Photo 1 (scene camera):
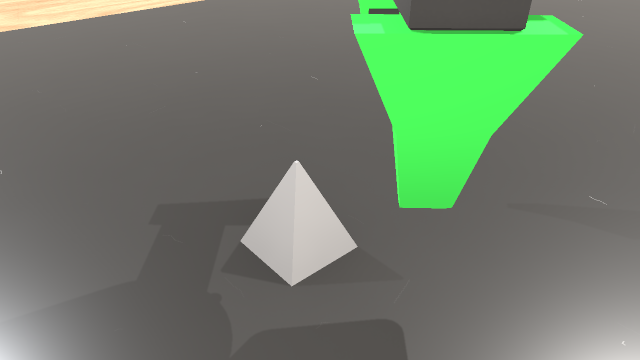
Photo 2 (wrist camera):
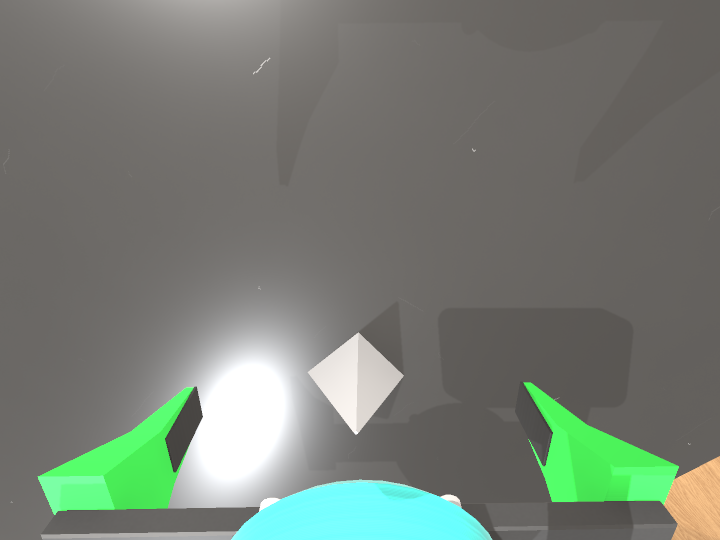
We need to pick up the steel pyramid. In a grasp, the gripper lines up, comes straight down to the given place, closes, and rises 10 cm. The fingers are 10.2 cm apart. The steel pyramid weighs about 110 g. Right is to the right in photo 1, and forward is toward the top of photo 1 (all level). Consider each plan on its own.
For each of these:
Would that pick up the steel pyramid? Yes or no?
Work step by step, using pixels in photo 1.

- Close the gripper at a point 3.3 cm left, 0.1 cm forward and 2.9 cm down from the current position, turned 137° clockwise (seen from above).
Open fingertips: (219, 135) and (408, 251)
Their height above the table: 2.9 cm
Way in: clear.
The fingers overlap it by 0.9 cm from their tips.
Width at the pads: 0.8 cm
Once gripped, the pads press on it about 25° from head-on.
Weight: about 110 g
Center of mass: (298, 224), 0.0 cm horizontally from the middle of where it's gripped
The pads can hold that.
Answer: Yes

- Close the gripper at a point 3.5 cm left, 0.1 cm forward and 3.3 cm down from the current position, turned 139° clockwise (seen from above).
Open fingertips: (220, 144) and (398, 265)
Their height above the table: 2.4 cm
Way in: clear.
The fingers overlap it by 1.3 cm from their tips.
Width at the pads: 1.1 cm
Once gripped, the pads press on it about 25° from head-on.
Weight: about 110 g
Center of mass: (298, 224), 0.1 cm horizontally from the middle of where it's gripped
The pads can hold that.
Answer: Yes

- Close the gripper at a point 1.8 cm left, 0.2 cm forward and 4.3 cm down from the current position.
Open fingertips: (342, 317) and (335, 149)
Their height above the table: 1.4 cm
Way in: clear.
The fingers overlap it by 0.9 cm from their tips.
They meet a corner or a slope.
That's too steep for friction to hold.
Answer: No

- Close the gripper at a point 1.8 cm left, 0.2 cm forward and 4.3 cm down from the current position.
Open fingertips: (343, 317) and (335, 149)
Their height above the table: 1.4 cm
Way in: clear.
The fingers overlap it by 0.9 cm from their tips.
They meet a corner or a slope.
That's too steep for friction to hold.
Answer: No

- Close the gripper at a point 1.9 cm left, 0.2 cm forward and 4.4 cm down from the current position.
Open fingertips: (338, 320) and (332, 152)
Their height above the table: 1.3 cm
Way in: clear.
The fingers overlap it by 1.3 cm from their tips.
They meet a corner or a slope.
That's too steep for friction to hold.
Answer: No

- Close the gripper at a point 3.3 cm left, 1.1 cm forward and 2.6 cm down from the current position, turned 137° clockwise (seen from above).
Open fingertips: (222, 121) and (405, 226)
Their height above the table: 3.1 cm
Way in: clear.
The fingers overlap it by 0.7 cm from their tips.
Width at the pads: 0.6 cm
Once gripped, the pads press on it about 25° from head-on.
Weight: about 110 g
Center of mass: (298, 224), 0.2 cm horizontally from the middle of where it's gripped
The pads can hold that.
Answer: Yes
